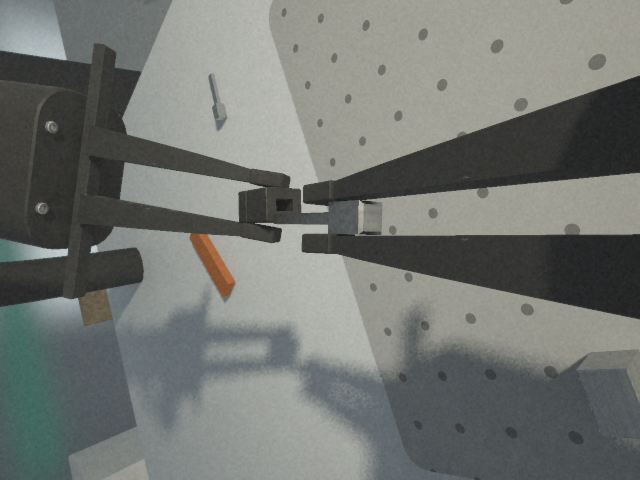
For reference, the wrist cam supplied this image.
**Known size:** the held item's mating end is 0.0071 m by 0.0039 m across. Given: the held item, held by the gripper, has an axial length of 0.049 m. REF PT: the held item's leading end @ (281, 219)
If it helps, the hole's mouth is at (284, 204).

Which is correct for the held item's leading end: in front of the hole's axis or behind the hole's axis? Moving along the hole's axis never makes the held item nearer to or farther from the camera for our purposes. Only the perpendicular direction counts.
in front

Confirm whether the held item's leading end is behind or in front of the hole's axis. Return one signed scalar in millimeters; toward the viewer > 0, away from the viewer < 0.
3.6

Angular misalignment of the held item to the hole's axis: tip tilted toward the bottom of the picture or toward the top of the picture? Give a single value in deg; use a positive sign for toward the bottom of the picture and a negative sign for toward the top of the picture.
-1

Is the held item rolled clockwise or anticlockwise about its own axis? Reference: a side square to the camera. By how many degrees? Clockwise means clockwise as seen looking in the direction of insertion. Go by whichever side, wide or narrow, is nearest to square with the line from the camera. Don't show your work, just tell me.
clockwise, 3°

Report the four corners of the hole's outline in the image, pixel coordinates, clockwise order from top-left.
(276, 198), (292, 199), (293, 211), (276, 210)

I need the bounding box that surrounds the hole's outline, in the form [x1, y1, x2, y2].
[276, 198, 293, 211]

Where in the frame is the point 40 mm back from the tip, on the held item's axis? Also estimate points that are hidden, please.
(352, 218)

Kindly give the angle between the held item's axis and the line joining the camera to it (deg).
33°

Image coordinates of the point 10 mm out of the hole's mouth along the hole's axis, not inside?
(299, 203)

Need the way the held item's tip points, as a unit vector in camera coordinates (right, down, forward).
[-0.63, -0.03, 0.78]

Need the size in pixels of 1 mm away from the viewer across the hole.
2.1

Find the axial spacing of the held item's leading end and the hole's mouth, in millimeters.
2.0 mm

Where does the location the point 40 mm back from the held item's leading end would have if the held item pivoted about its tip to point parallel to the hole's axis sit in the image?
(352, 216)

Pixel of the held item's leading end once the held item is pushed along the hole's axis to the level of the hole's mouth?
(278, 219)

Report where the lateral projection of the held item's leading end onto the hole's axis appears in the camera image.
(287, 204)

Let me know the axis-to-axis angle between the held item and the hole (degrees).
1°
